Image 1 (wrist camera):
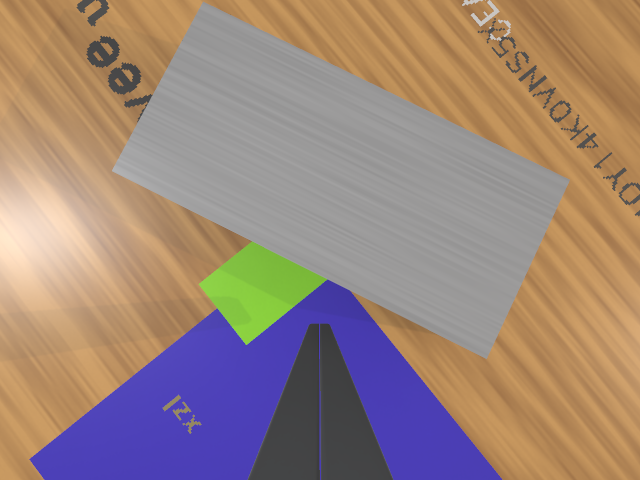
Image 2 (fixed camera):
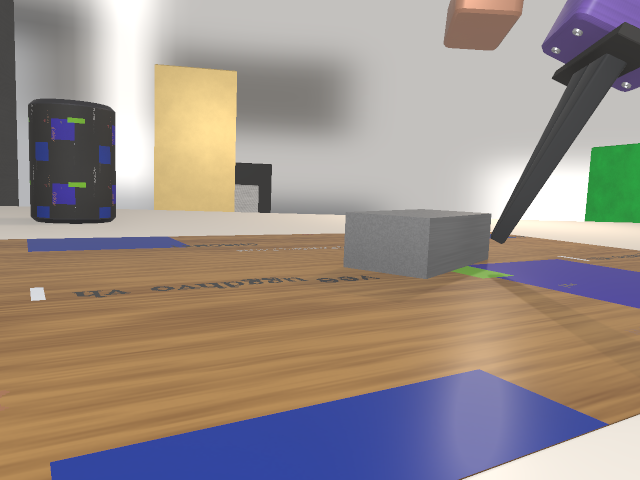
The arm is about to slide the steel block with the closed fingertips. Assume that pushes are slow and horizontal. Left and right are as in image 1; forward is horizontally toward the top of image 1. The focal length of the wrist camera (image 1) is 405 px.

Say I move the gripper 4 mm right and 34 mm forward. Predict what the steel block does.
It slides along with almost no turn.

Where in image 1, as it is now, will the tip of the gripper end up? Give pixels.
(332, 208)
